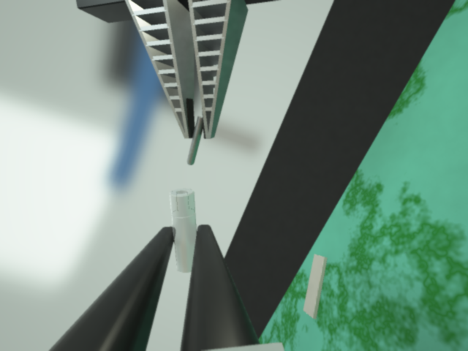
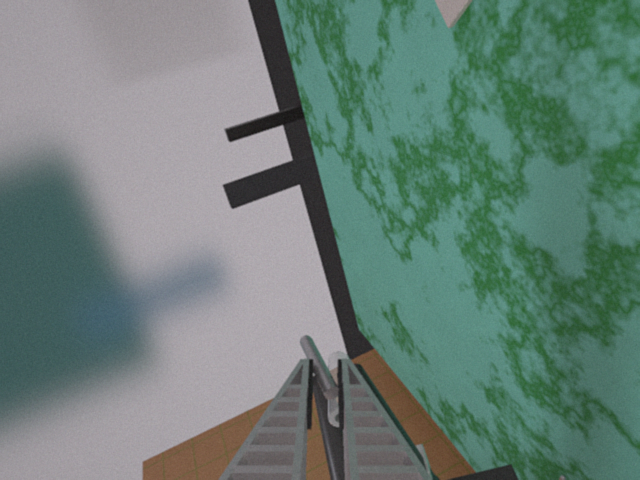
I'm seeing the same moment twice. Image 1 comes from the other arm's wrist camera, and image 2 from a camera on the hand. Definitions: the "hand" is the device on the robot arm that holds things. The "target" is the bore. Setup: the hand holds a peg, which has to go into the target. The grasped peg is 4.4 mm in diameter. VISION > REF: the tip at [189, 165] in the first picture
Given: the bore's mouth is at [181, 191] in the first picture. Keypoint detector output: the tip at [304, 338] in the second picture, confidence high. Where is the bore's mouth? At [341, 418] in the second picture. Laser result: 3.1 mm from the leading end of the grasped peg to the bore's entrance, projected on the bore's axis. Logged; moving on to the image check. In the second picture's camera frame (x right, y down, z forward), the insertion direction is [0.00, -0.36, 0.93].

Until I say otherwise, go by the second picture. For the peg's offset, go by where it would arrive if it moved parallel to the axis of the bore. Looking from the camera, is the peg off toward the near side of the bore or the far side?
Near side

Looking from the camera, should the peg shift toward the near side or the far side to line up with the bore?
Far side

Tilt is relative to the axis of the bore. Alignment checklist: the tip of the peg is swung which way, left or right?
left

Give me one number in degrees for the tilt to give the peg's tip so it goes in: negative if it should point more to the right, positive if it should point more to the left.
-19°

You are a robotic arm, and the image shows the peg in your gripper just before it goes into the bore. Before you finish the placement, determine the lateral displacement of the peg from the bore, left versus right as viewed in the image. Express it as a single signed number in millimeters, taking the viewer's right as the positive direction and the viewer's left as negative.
-13.1 mm

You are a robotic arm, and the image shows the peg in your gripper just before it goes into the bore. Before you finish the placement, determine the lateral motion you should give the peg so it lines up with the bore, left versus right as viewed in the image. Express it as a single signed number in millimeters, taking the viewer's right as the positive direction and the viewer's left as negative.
+13.1 mm
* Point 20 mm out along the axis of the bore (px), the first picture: [178, 142]
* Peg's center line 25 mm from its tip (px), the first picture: [200, 122]
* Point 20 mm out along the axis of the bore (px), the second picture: [343, 463]
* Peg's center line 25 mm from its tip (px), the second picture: [329, 387]
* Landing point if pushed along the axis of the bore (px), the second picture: [304, 333]
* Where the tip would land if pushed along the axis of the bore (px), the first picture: [190, 170]
